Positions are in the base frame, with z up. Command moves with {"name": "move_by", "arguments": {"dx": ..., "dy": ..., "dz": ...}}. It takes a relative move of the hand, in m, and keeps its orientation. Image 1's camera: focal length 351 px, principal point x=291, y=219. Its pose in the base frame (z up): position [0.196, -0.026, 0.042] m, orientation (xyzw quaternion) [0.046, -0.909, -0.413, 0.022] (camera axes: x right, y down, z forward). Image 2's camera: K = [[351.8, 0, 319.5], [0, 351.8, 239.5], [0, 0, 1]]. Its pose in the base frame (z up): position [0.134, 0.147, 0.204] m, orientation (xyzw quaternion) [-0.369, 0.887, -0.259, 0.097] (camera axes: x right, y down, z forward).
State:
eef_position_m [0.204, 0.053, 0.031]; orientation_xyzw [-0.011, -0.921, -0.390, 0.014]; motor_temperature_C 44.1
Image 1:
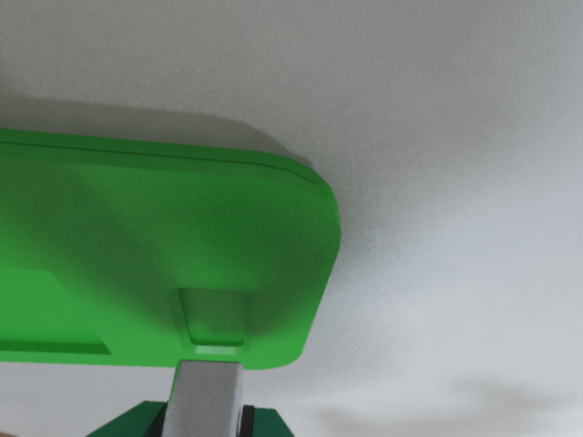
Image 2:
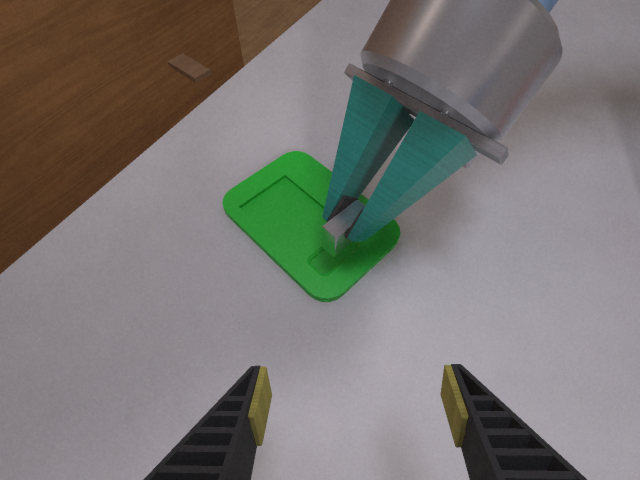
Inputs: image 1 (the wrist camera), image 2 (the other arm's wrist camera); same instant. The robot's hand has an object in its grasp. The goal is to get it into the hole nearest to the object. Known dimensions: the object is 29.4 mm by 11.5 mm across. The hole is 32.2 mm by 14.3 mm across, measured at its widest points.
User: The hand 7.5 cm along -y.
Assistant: {"name": "move_by", "arguments": {"dx": 0.000, "dy": -0.075, "dz": 0.000}}
